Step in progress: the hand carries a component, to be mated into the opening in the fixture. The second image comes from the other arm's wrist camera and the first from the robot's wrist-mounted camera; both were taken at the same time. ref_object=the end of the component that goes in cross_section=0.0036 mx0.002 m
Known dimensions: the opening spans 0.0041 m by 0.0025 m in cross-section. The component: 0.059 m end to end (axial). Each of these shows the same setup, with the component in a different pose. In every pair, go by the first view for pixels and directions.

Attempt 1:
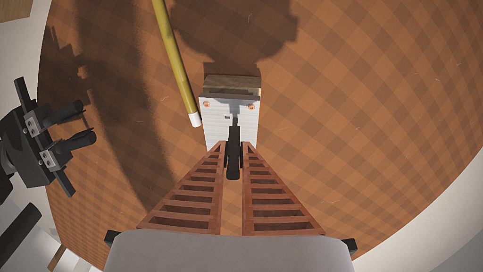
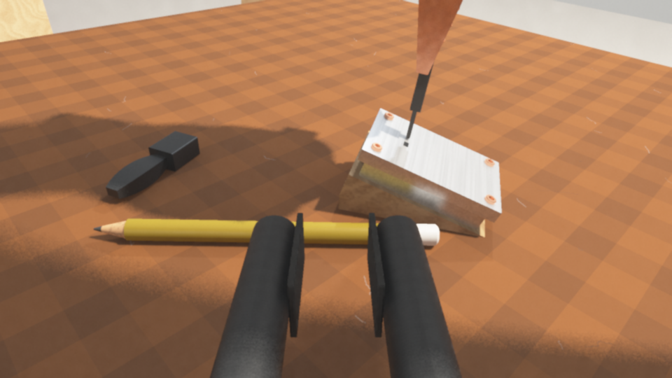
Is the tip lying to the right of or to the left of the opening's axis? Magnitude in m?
0.0058 m right
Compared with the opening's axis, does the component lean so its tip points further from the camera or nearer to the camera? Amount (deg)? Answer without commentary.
13° further
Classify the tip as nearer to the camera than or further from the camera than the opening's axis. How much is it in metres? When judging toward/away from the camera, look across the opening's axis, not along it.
0.0011 m nearer
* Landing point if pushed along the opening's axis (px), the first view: [235, 117]

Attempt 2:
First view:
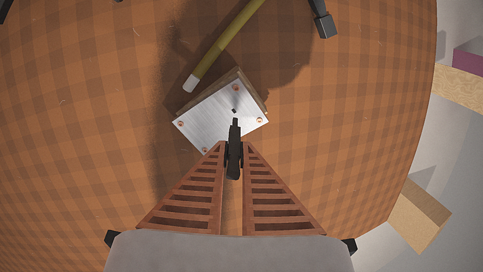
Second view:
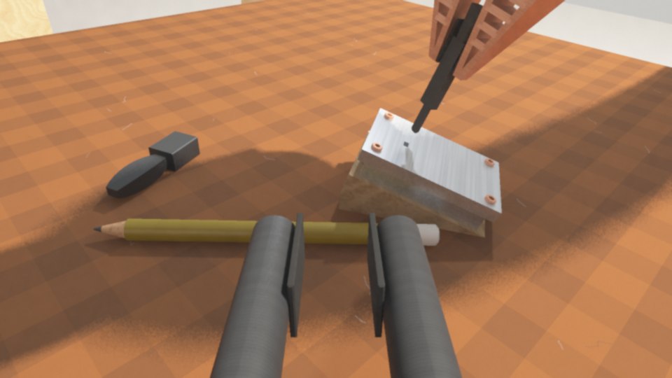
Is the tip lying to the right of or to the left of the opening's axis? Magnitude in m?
0.0013 m right
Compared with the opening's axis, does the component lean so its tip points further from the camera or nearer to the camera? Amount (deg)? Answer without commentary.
0°
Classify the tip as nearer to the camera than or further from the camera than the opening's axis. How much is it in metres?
0.0029 m further
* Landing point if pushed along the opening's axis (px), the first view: [235, 114]

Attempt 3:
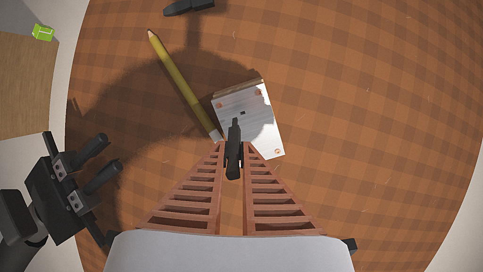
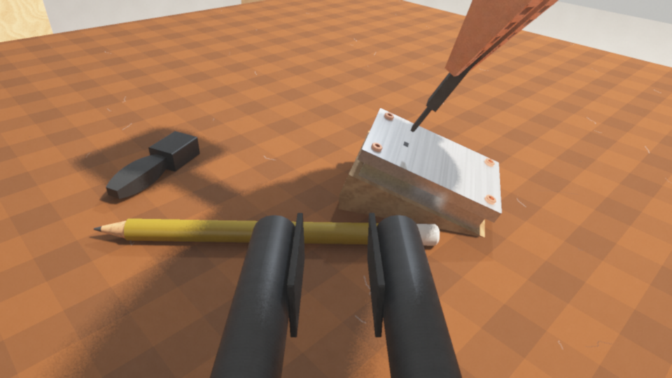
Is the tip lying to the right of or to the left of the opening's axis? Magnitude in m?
0.0053 m left
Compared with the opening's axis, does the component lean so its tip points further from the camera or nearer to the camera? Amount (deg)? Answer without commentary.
9° nearer
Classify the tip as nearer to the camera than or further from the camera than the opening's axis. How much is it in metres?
0.0011 m further
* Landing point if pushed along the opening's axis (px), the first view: [235, 113]

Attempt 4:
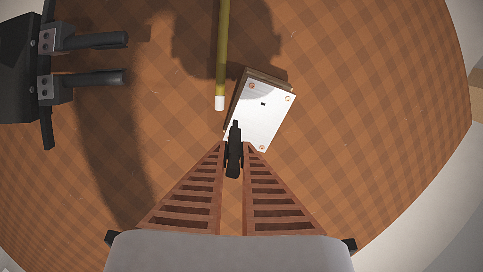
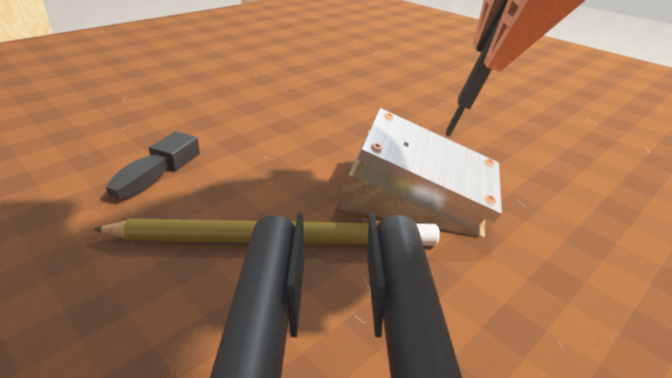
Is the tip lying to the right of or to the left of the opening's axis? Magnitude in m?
0.0228 m left
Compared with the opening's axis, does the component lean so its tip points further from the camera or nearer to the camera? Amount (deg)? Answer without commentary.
3° further
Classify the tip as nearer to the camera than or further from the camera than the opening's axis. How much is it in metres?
0.0006 m further
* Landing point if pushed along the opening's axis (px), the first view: [235, 106]

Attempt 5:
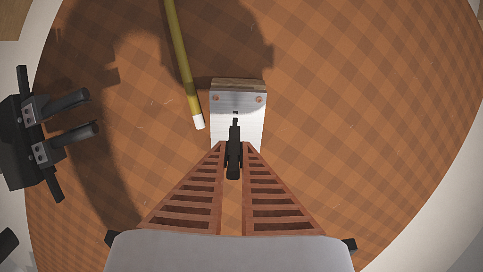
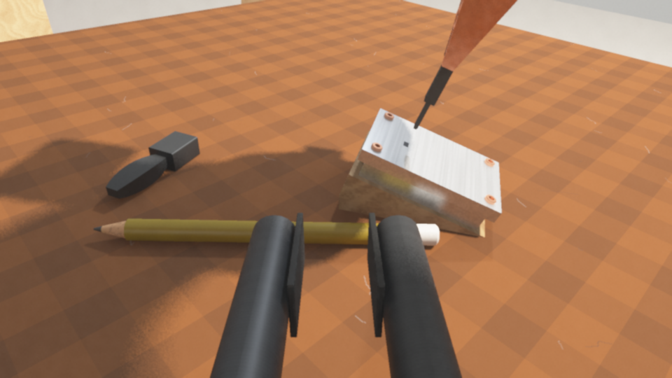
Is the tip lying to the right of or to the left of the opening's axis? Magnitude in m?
0.0000 m
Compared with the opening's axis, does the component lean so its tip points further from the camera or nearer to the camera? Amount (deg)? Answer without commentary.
0°
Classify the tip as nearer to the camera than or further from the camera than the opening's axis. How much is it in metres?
0.0000 m
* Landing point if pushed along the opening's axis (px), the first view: [235, 112]
